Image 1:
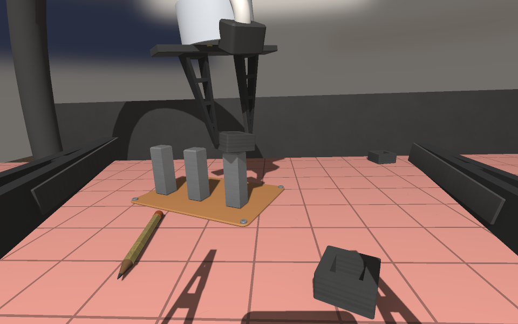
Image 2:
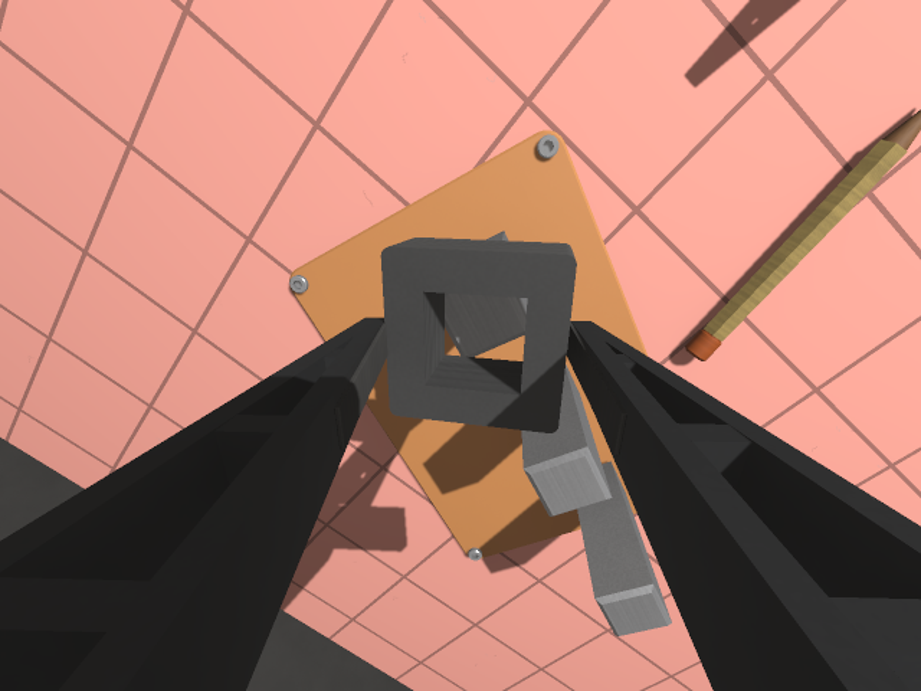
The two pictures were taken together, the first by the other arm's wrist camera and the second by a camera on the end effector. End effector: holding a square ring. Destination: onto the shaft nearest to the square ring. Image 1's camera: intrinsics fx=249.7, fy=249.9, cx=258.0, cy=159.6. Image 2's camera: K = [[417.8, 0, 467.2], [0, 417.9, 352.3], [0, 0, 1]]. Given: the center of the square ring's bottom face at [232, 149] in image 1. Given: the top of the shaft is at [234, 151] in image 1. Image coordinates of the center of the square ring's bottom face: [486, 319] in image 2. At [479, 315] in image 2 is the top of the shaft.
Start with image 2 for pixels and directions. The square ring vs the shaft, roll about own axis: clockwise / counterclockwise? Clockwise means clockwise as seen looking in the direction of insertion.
Clockwise
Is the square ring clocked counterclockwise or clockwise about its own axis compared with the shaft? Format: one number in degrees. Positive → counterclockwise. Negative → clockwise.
-28.1
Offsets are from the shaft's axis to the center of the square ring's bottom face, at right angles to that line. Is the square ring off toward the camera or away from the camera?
toward the camera
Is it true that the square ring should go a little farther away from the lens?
Yes
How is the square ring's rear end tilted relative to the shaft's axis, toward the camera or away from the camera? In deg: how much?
Toward, 0.5 degrees
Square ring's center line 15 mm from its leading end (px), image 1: [233, 135]
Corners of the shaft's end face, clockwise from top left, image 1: [224, 152], [231, 149], [243, 150], [236, 153]
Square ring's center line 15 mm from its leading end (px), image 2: [474, 341]
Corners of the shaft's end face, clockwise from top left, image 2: [435, 300], [495, 271], [524, 330], [465, 356]
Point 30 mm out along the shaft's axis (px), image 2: [466, 371]
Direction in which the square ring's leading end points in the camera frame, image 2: [0.18, -0.36, 0.92]
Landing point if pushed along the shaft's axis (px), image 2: [486, 314]
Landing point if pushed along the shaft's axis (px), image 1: [233, 151]
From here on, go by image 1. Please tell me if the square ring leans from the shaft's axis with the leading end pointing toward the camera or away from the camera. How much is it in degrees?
Toward, 1.4 degrees
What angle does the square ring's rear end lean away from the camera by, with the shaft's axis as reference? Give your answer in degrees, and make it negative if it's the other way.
1.4
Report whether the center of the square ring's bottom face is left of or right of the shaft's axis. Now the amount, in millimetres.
Left, 1.2 mm
